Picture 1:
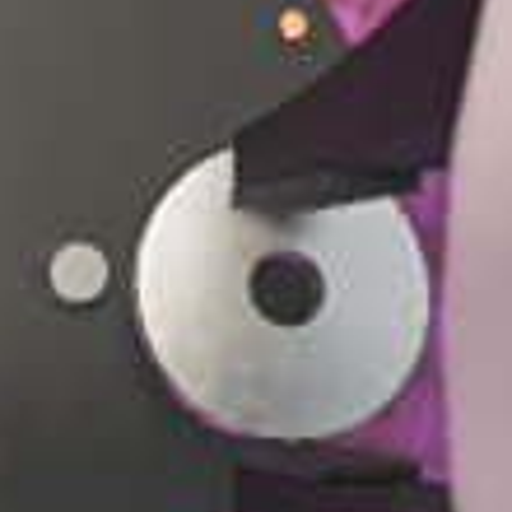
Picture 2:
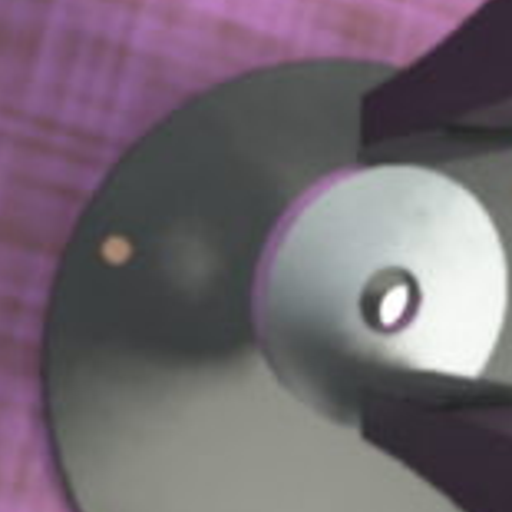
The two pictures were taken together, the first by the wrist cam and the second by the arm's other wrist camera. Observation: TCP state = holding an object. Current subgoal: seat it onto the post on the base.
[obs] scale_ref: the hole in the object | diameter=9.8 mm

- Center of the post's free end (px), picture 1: (79, 272)
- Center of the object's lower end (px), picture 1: (276, 296)
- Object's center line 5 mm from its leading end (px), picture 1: (287, 288)
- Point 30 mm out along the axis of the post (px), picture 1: (138, 281)
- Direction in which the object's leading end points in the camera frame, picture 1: [-0.23, 0.18, 0.96]
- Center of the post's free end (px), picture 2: (405, 312)
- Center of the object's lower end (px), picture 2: (374, 293)
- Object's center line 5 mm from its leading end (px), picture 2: (390, 300)
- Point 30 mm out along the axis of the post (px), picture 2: (484, 304)
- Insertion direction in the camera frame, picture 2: [-0.33, 0.07, 0.94]
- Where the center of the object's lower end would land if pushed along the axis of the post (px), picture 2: (306, 303)
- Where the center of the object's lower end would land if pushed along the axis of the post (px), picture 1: (196, 284)
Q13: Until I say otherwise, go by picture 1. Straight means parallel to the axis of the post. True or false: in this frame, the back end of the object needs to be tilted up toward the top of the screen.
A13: False
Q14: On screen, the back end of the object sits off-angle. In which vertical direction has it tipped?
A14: Up
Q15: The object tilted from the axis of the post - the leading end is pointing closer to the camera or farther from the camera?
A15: Farther
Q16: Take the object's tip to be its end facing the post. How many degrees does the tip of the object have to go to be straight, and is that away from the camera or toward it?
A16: 7°, toward the camera
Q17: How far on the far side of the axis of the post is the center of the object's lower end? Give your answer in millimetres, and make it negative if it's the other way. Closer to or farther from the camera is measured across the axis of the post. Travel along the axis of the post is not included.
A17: 17.6
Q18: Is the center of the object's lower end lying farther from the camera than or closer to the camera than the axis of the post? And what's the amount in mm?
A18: 17.6 mm farther
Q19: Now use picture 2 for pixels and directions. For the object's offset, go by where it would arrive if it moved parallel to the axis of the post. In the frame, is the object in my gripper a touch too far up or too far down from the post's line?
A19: up
